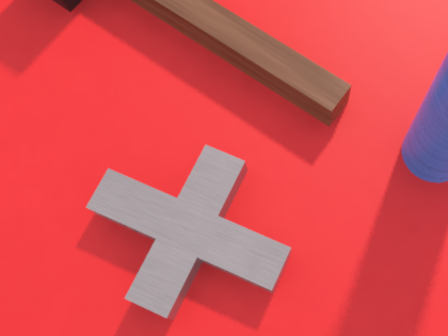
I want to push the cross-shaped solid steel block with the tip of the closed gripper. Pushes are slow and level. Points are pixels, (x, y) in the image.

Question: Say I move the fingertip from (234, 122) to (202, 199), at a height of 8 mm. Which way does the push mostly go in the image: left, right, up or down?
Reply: down

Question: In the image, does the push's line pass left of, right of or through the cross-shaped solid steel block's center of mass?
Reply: Through it

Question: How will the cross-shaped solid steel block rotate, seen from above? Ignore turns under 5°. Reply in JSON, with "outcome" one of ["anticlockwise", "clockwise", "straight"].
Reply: {"outcome": "straight"}
